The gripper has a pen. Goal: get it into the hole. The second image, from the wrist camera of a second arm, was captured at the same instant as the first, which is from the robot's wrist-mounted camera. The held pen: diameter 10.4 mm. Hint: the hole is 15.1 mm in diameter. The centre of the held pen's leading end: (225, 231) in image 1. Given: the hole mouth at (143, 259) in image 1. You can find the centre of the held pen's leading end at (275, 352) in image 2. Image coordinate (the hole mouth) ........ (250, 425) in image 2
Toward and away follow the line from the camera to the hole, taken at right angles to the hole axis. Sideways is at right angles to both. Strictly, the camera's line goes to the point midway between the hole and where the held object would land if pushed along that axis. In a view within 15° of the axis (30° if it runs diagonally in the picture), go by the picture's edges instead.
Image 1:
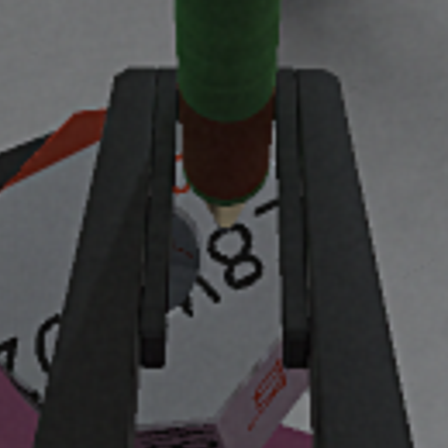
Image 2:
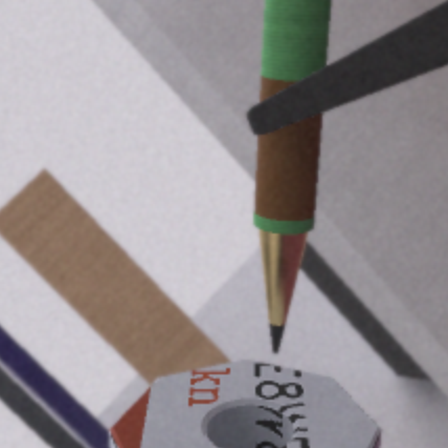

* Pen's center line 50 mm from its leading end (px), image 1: (226, 68)
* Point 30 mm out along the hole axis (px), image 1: (109, 176)
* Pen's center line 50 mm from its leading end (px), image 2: (294, 65)
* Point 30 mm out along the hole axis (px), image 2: (250, 265)
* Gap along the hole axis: 8.0 mm
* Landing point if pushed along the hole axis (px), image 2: (274, 391)
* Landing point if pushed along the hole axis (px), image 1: (231, 251)
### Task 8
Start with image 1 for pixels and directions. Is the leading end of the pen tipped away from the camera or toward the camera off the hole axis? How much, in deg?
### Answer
Away, 2°
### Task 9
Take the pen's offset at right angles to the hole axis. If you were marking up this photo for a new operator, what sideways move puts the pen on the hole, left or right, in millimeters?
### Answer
Left, 11.3 mm
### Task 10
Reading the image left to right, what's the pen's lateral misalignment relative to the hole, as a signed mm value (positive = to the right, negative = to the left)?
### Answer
+11.3 mm
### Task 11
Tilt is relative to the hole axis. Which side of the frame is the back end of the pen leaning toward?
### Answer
Right
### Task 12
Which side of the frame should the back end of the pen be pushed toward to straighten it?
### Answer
Left
